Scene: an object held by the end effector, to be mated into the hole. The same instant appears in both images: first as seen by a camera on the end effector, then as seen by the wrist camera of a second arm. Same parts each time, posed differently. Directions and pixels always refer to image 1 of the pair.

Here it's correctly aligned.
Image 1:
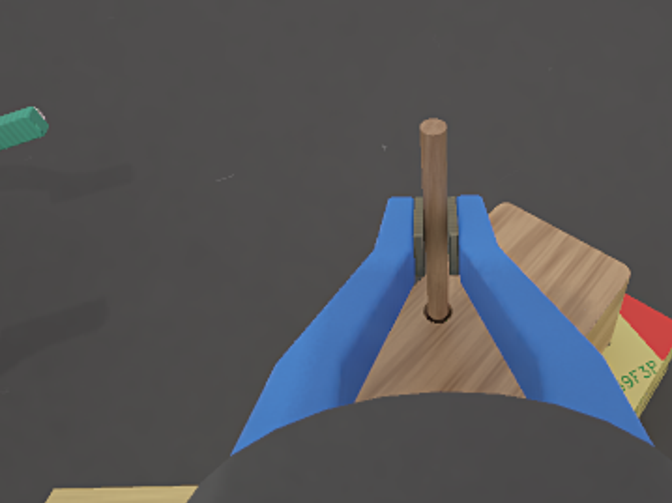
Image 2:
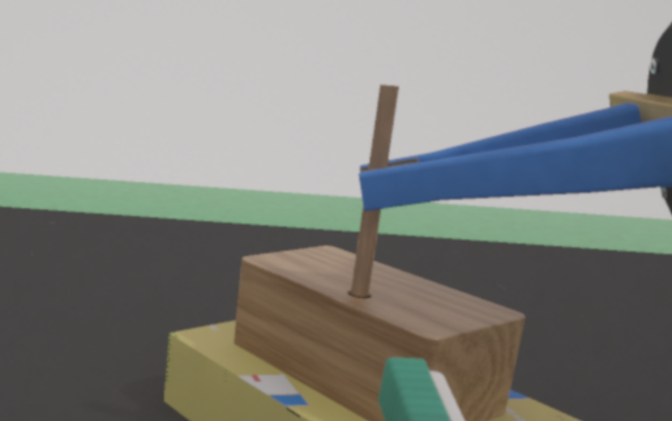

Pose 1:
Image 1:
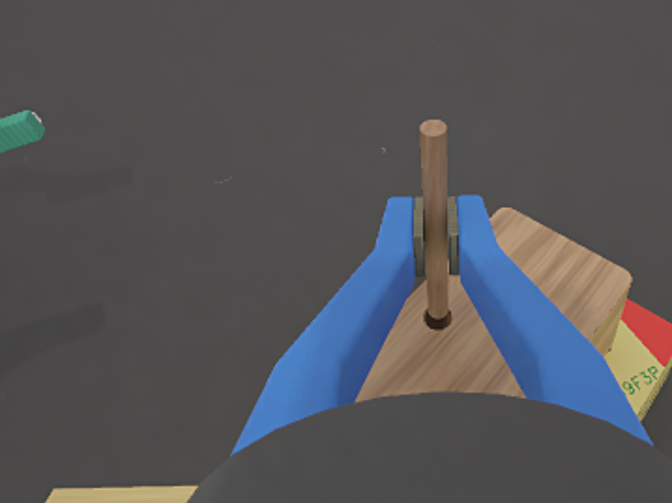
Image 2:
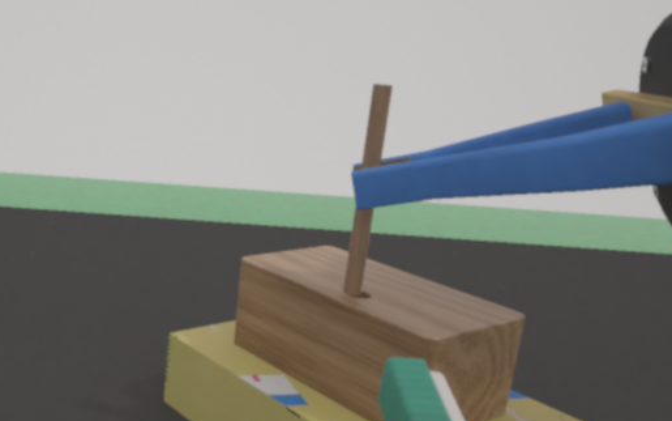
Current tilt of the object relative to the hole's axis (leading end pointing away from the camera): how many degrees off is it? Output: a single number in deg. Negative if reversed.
0

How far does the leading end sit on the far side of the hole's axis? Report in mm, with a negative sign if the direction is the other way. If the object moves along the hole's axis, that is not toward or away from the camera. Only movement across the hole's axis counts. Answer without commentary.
3

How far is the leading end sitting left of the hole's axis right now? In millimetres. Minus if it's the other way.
0
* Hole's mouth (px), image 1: [437, 317]
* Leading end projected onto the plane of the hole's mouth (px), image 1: [438, 310]
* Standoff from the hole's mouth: 0 mm

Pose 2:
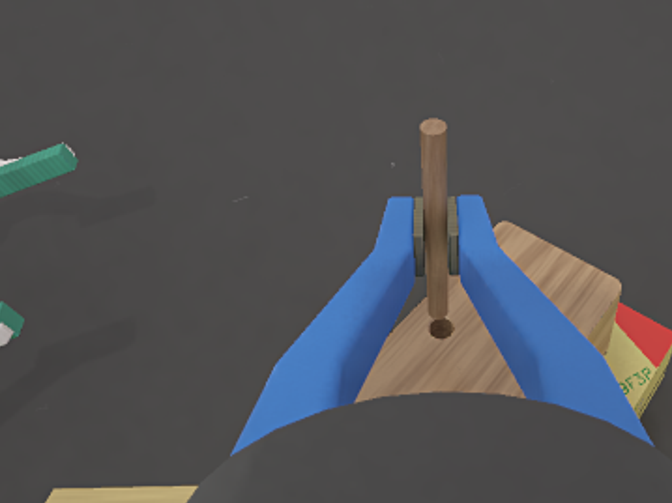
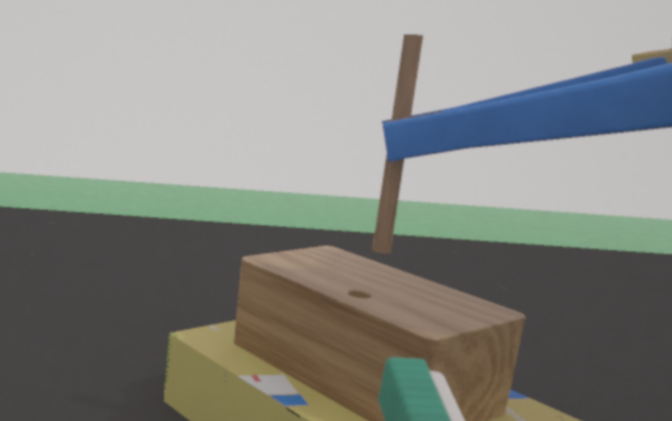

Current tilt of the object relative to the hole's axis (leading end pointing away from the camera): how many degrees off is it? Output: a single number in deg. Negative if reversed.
0

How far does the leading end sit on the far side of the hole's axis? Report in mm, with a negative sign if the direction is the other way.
-5

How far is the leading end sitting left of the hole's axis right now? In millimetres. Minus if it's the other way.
1
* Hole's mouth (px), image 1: [441, 327]
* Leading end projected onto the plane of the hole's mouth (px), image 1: [440, 341]
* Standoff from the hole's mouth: 16 mm

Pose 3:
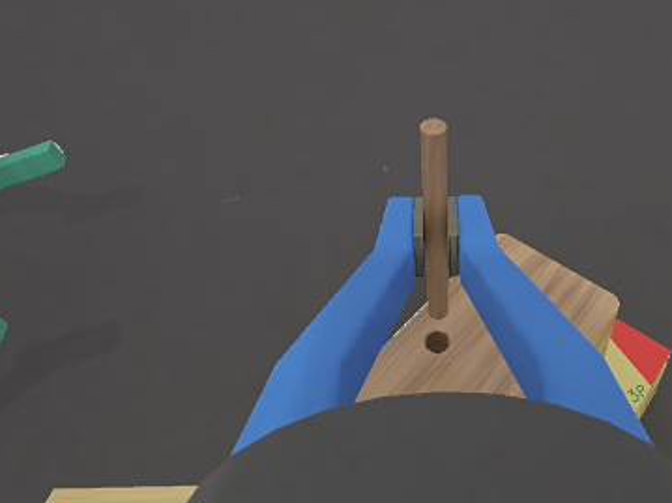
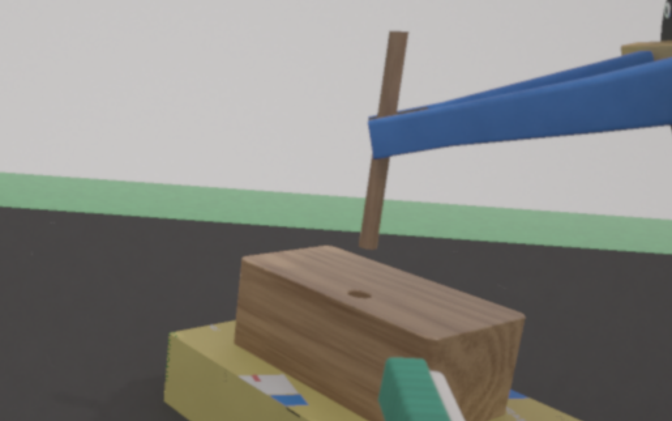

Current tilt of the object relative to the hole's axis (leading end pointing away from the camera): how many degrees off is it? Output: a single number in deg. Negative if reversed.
0

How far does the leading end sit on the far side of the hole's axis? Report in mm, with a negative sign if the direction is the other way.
0

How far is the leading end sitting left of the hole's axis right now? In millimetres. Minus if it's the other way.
0
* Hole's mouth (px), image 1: [437, 341]
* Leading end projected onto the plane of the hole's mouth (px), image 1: [438, 342]
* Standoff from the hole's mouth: 17 mm

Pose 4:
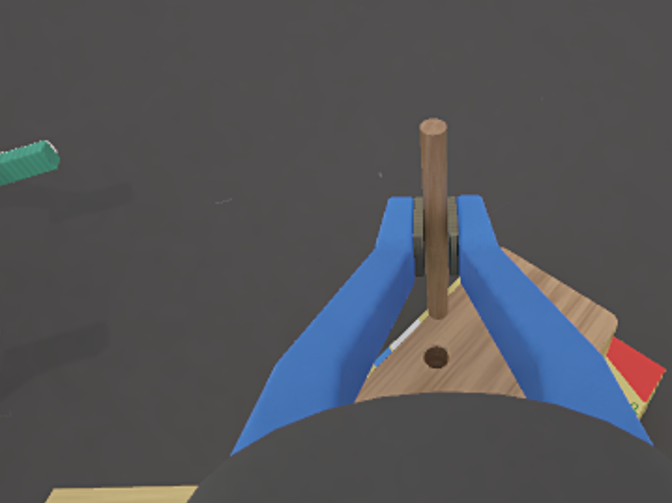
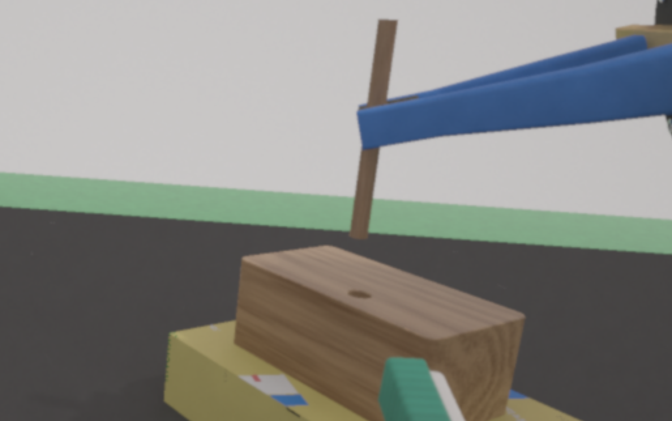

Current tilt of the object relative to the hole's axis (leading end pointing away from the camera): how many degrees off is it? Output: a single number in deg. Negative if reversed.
0

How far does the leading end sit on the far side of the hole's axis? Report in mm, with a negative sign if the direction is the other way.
3

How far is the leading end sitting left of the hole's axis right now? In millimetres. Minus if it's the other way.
0
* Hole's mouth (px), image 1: [436, 356]
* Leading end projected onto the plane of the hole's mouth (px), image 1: [436, 347]
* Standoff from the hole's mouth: 20 mm

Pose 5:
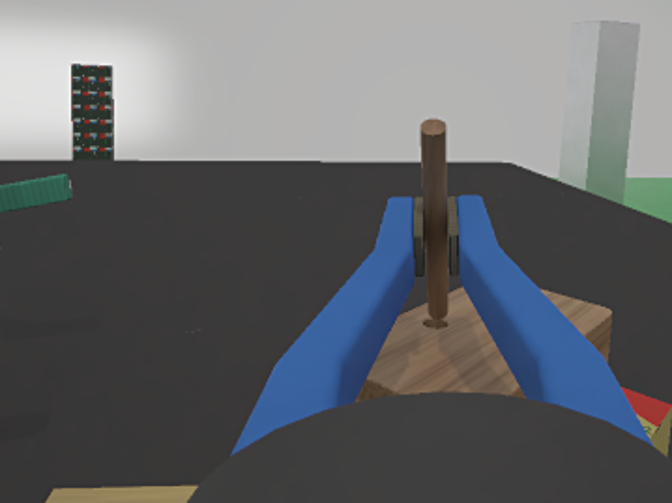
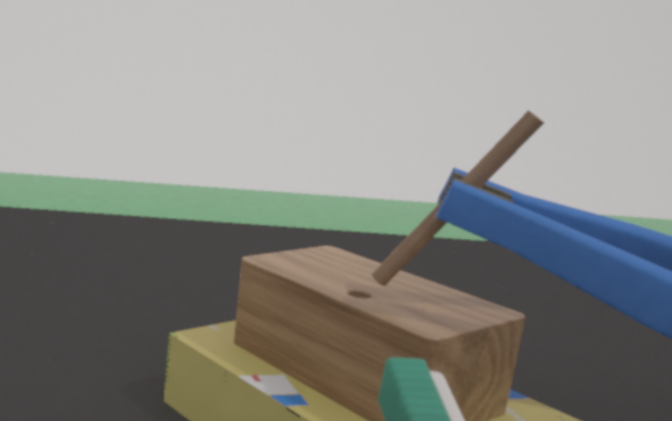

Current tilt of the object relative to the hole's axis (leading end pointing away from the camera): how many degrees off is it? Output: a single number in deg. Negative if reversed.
33

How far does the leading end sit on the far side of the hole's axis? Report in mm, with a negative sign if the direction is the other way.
-6

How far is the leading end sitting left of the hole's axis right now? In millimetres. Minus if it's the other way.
-1
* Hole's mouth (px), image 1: [435, 322]
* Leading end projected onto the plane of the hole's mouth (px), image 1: [436, 330]
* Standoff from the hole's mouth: 6 mm
